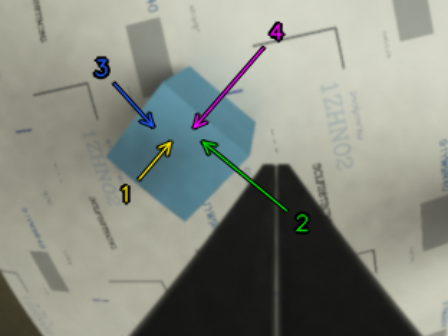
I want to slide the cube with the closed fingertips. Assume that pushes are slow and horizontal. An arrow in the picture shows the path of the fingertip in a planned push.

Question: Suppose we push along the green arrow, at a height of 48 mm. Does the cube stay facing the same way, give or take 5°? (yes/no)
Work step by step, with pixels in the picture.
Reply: The push goes from (286, 210) to (203, 142).
In the picture, it goes mostly left.
The center of mass is at (186, 139). Projected to the push's height, it's at (178, 149).
The push's line passes above the center of mass.
Pushing left, above the center of mass, turns it counterclockwise.
Answer: no
